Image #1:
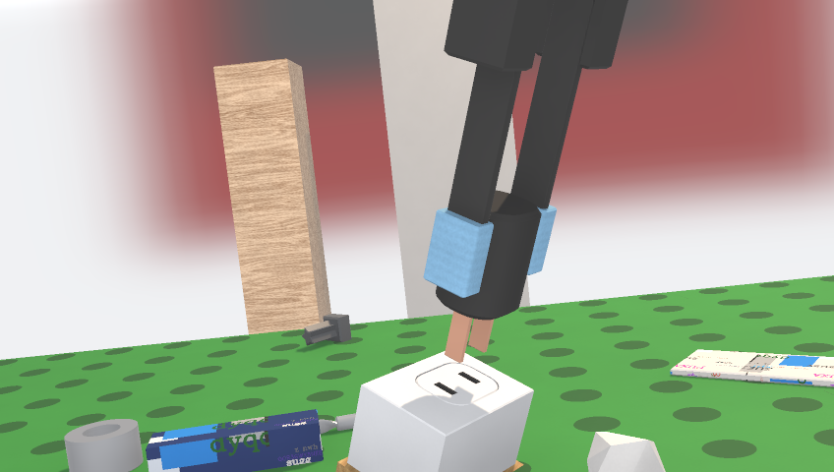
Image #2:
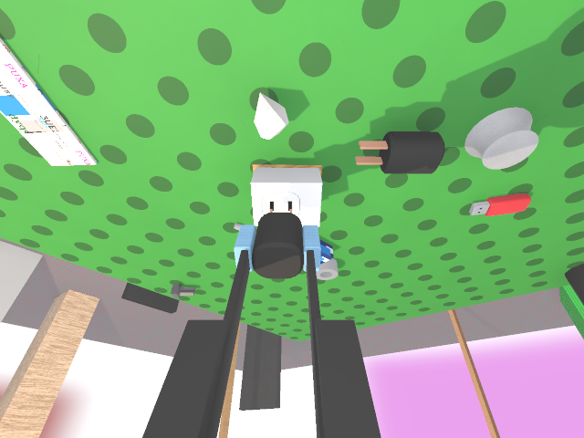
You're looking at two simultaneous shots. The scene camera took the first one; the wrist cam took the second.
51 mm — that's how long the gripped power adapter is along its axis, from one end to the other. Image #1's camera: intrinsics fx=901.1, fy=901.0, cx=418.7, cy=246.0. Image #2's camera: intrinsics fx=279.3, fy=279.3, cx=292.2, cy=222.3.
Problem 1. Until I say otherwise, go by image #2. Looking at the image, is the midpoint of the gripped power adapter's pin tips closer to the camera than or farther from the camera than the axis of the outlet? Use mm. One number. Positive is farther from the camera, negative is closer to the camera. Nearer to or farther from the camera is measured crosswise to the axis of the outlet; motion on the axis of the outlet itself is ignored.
-1.0
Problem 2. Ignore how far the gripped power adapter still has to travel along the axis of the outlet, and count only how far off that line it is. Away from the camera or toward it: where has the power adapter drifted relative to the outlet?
Toward it
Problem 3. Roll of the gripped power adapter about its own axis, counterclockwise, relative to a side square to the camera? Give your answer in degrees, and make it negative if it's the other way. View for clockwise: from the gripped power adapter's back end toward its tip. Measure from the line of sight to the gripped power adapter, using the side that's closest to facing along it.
+5
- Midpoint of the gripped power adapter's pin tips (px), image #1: (465, 353)
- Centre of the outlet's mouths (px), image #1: (457, 383)
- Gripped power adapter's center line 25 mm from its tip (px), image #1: (481, 282)
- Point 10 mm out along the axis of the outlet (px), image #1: (463, 355)
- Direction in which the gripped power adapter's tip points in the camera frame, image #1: [-0.18, 0.92, 0.34]
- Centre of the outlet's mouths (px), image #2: (280, 206)
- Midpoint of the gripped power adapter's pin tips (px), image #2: (281, 213)
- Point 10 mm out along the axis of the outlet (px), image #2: (280, 213)
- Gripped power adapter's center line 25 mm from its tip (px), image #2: (279, 234)
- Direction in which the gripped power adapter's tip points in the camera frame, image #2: [0.00, -0.52, 0.85]
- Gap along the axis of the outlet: 11.2 mm
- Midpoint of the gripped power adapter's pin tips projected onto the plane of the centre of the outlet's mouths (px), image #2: (281, 205)
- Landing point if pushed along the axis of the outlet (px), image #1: (458, 384)
